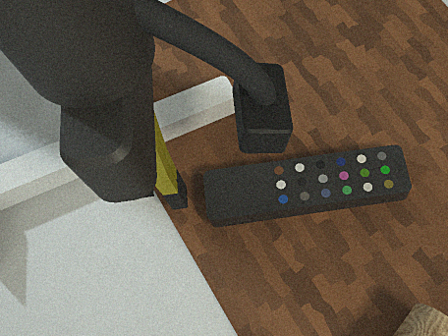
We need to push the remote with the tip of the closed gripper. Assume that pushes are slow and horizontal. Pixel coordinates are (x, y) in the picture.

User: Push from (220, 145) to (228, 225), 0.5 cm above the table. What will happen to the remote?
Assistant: It slides, and turns counterclockwise by about 30° (seen from above).
